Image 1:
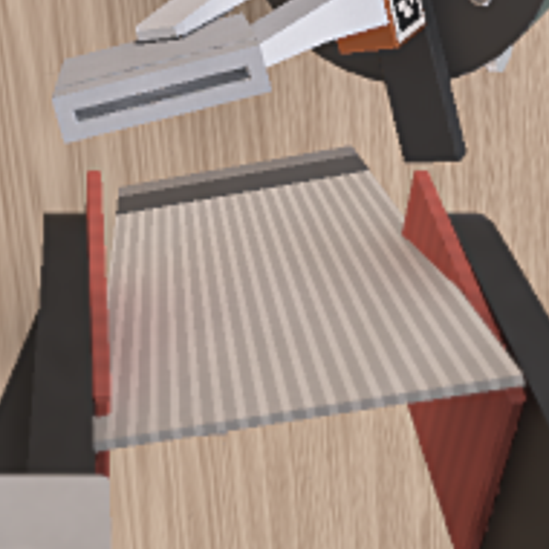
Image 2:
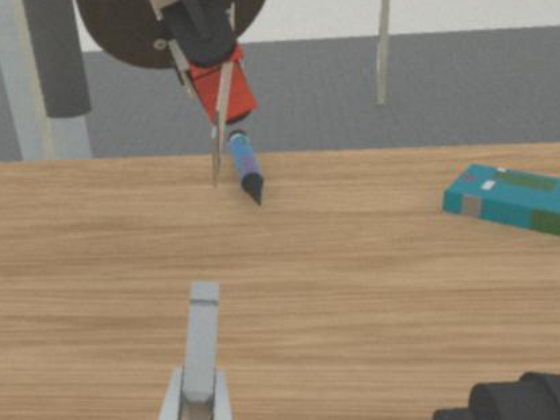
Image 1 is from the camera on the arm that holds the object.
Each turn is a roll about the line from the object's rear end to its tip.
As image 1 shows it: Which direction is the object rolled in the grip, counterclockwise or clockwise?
Counterclockwise
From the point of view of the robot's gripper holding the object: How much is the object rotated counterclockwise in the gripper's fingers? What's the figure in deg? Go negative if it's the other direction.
12
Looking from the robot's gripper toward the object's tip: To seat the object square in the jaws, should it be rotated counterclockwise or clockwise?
Clockwise
